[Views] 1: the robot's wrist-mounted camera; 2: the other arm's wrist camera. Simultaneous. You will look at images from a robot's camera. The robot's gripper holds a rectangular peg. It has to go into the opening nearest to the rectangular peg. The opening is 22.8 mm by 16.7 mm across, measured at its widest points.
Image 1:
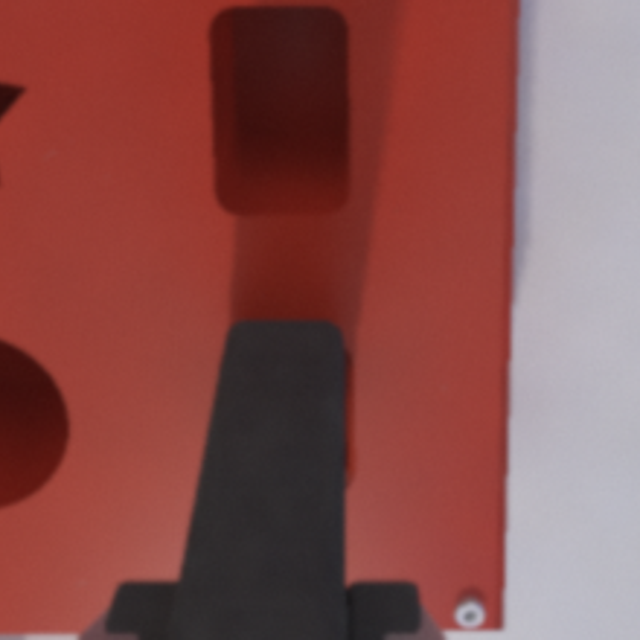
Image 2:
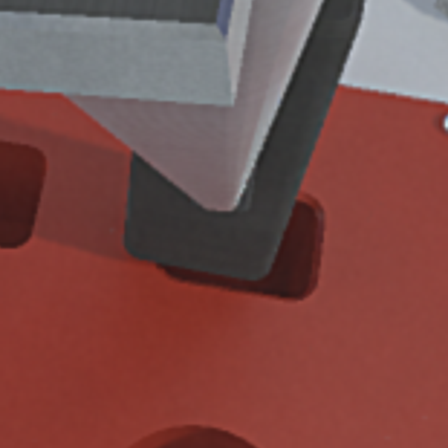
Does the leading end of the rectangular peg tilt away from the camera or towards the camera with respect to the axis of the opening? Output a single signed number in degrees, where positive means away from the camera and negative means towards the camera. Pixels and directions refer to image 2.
0
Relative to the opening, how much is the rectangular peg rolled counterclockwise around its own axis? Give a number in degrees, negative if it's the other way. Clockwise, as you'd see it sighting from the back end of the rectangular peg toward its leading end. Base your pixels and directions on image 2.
-1
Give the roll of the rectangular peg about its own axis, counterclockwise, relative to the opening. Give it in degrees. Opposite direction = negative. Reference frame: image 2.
-1
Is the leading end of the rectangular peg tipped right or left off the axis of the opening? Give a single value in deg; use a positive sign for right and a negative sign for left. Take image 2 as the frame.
0
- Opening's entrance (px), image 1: (287,420)
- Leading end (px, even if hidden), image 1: (285,388)
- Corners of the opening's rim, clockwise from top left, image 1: (225,346), (347,345), (348,491), (230,492)
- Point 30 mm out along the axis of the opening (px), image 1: (274,607)
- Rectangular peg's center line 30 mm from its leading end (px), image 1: (270,568)
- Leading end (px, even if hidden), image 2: (201,225)
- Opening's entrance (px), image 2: (239,235)
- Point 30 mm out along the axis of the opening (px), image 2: (271,132)
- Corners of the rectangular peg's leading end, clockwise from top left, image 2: (144,174), (272,198), (260,278), (128,253)
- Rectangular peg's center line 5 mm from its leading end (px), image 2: (205,210)
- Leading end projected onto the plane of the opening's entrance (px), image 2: (200,229)
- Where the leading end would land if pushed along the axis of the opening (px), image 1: (286,381)
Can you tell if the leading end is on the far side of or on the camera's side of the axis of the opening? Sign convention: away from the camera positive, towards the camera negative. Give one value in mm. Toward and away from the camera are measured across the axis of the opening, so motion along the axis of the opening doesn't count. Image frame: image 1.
-5.9
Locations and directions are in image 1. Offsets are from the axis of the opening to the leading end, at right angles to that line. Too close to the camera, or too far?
Too close.
